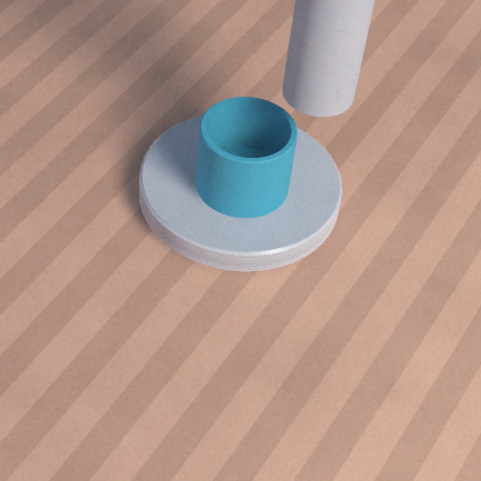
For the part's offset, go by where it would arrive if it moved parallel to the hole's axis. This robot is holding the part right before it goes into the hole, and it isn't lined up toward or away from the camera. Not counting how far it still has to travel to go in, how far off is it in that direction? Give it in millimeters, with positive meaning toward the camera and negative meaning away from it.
-8.6 mm

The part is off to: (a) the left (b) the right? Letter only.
b

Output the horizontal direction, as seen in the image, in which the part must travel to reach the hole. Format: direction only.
left
